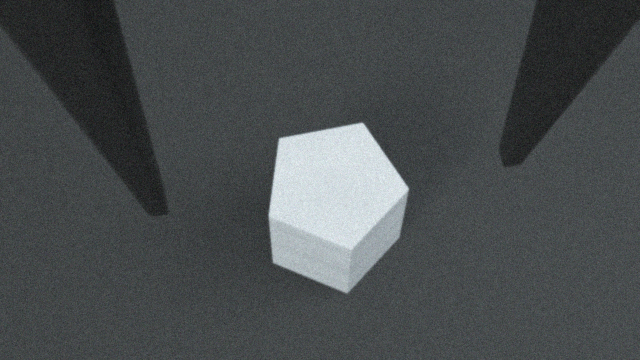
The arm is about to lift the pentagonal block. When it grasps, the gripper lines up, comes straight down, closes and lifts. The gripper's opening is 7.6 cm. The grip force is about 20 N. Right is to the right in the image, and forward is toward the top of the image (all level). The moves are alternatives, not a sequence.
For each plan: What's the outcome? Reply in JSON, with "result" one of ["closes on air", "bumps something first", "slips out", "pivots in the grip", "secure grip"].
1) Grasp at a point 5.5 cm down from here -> {"result": "slips out"}
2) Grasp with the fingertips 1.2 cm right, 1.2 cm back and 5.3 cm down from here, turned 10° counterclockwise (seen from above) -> {"result": "closes on air"}
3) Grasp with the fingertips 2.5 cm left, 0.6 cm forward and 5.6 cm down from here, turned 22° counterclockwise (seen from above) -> {"result": "bumps something first"}
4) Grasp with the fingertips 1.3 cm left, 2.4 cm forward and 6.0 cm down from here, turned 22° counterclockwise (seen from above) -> {"result": "secure grip"}
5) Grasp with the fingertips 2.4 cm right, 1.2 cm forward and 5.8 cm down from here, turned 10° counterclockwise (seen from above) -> {"result": "slips out"}
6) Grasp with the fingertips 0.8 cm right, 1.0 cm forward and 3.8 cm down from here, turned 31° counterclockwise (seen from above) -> {"result": "closes on air"}
